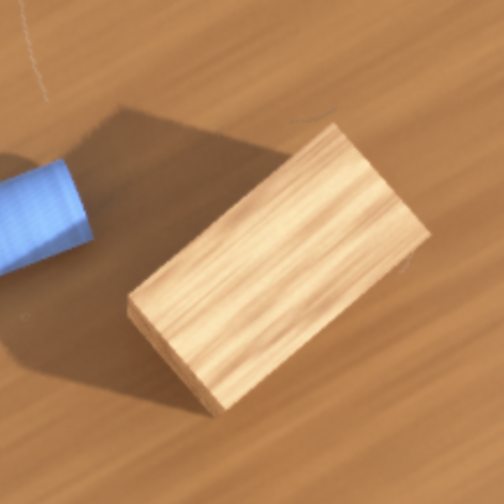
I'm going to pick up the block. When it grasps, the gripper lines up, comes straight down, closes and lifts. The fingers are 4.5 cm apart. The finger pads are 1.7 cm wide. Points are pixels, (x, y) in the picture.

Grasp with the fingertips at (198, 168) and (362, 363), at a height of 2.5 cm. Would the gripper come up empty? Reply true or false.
false
